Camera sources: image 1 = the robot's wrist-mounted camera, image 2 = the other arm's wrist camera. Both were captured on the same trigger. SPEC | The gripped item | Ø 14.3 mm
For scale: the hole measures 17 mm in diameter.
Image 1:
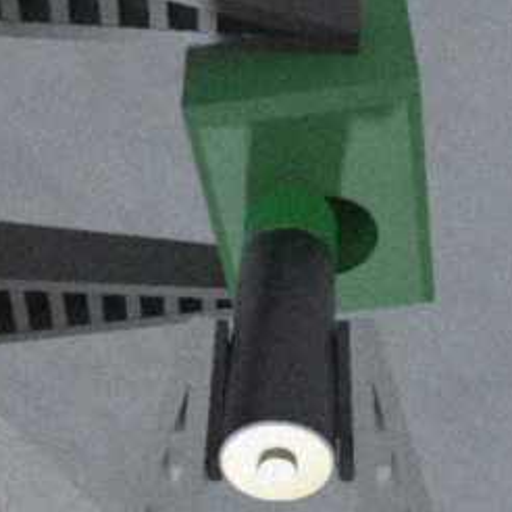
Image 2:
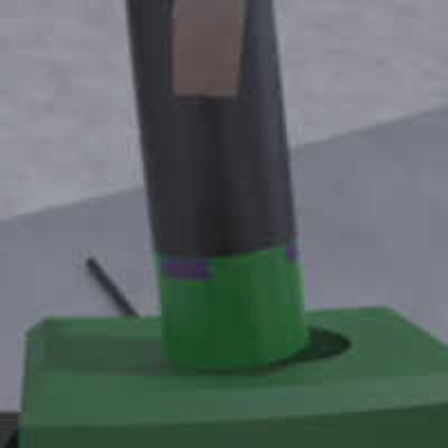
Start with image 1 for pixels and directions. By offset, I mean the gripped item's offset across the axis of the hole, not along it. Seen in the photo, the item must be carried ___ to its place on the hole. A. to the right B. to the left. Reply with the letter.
A
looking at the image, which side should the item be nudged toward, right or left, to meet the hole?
right
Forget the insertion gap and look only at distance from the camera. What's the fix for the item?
Move it away from the camera.
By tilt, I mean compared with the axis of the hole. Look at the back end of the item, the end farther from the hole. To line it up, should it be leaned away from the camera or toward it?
Away
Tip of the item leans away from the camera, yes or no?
Yes
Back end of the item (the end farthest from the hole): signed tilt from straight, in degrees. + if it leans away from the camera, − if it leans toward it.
-6°
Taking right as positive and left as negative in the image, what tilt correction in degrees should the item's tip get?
-2°
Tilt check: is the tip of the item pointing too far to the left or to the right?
right
